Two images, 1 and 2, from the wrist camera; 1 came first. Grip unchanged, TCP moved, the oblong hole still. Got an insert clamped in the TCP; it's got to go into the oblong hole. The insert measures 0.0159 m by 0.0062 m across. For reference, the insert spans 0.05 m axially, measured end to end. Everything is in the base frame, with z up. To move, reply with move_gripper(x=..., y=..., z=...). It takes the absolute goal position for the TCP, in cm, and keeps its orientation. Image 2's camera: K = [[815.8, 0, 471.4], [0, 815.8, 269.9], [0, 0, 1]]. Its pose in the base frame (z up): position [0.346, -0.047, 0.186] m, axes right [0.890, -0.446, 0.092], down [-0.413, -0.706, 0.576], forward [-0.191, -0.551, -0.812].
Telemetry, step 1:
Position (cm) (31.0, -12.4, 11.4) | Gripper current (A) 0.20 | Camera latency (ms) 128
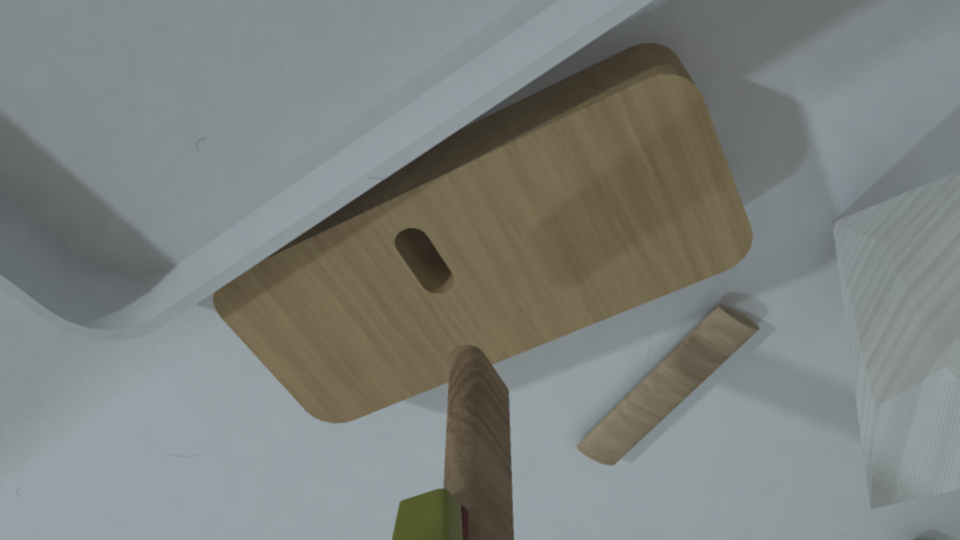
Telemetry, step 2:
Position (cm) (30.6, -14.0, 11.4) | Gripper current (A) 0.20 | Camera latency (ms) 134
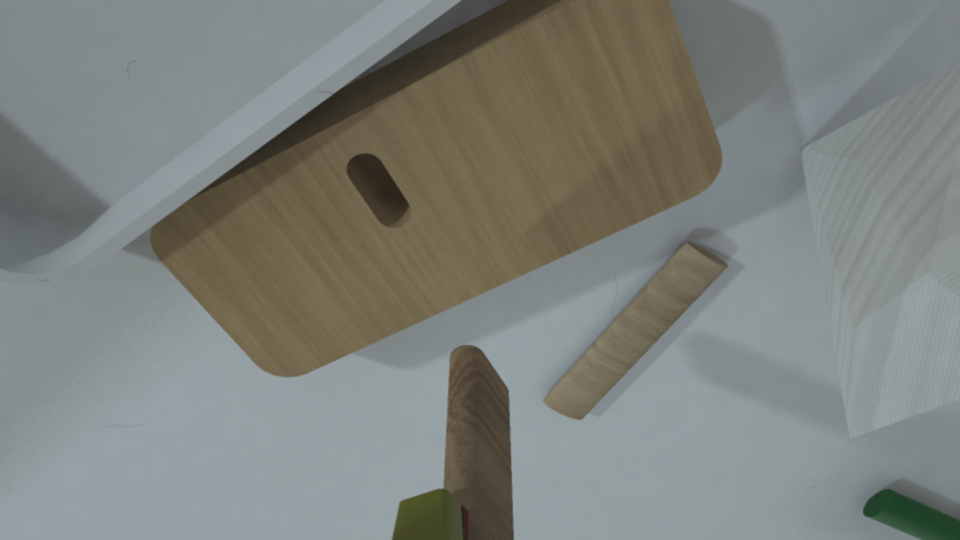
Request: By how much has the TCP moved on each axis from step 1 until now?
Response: (-0.4, -1.6, 0.0)
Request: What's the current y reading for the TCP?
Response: -14.0
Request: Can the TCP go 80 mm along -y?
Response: move_gripper(x=30.6, y=-22.0, z=11.4)
